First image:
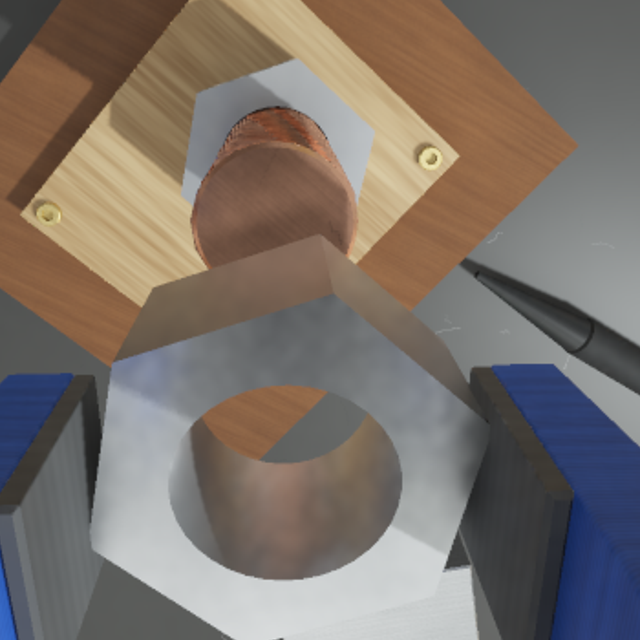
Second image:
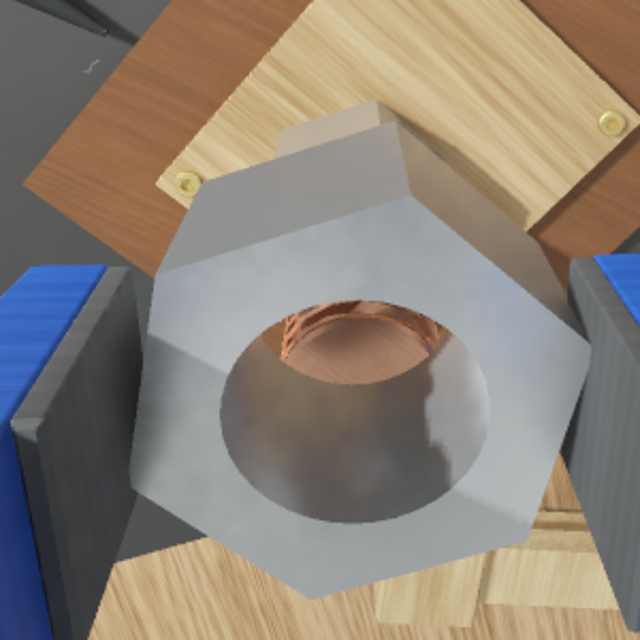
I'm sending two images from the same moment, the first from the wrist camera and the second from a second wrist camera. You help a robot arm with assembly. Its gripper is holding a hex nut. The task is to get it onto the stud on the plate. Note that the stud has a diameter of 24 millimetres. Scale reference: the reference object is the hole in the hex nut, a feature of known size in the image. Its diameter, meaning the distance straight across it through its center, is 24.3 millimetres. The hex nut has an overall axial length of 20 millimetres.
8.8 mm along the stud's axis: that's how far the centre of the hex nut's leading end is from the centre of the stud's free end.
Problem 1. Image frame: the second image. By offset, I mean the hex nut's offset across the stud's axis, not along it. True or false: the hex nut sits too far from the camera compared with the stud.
False
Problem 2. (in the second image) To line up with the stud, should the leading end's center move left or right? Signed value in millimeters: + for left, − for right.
-0.7
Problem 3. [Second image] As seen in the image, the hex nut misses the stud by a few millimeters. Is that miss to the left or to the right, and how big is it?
To the left, 0.7 mm
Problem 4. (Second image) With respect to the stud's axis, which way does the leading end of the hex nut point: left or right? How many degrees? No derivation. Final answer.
0°
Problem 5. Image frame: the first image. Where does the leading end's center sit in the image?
x=284, y=387
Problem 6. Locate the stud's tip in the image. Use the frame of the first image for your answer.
x=275, y=225
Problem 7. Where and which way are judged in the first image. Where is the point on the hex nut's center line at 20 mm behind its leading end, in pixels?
x=285, y=486
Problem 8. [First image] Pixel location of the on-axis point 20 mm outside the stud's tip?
x=274, y=275
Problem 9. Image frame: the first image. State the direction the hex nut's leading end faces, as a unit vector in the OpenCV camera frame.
[-0.03, -0.31, 0.95]
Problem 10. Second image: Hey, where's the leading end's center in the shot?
x=353, y=297
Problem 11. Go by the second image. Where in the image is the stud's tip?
x=361, y=392
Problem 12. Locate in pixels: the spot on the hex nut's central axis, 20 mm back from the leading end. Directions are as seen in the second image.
x=355, y=415
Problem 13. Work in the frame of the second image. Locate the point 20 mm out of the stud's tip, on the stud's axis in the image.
x=365, y=511
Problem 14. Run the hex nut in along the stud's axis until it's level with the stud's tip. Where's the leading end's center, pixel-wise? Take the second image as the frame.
x=353, y=260
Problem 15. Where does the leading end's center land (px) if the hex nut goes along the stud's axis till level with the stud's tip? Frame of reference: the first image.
x=284, y=357
